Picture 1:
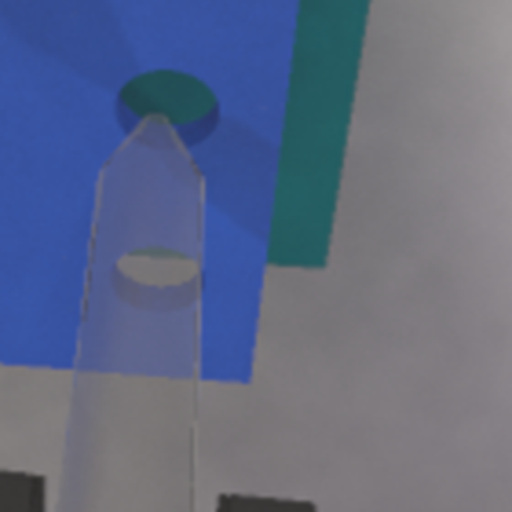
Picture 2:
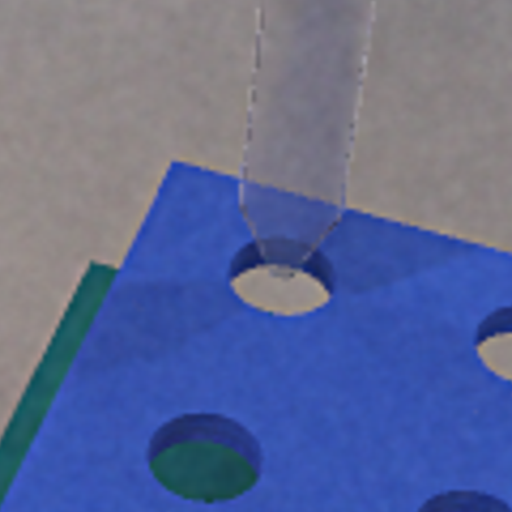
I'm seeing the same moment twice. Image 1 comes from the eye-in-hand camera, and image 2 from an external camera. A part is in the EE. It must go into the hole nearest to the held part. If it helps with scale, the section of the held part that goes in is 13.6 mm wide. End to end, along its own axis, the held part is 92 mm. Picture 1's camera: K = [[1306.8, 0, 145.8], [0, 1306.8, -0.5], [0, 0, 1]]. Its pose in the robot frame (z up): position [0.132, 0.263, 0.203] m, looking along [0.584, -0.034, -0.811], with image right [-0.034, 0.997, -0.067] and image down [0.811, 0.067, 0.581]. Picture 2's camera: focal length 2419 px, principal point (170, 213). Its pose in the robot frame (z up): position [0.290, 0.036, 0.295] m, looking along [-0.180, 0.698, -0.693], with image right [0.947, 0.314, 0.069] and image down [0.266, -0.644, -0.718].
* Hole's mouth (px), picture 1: (167, 110)
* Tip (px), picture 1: (155, 122)
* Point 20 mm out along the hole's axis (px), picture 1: (158, 215)
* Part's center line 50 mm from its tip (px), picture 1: (131, 434)
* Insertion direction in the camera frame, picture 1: [0.07, -0.58, 0.81]
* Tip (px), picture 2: (282, 269)
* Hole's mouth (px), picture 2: (282, 275)
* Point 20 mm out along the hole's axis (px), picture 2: (298, 165)
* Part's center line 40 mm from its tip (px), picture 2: (313, 34)
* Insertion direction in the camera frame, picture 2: [-0.07, 0.72, 0.69]
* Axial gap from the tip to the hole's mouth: 2 mm
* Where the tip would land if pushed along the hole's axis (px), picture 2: (280, 282)
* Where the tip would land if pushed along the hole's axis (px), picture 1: (156, 110)
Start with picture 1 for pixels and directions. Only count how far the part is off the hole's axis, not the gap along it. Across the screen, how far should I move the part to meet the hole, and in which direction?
1 mm to the right
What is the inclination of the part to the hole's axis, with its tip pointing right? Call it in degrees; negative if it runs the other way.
-1
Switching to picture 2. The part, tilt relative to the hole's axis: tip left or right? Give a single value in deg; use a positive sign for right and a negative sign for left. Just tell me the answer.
1
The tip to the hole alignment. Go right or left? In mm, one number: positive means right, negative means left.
0
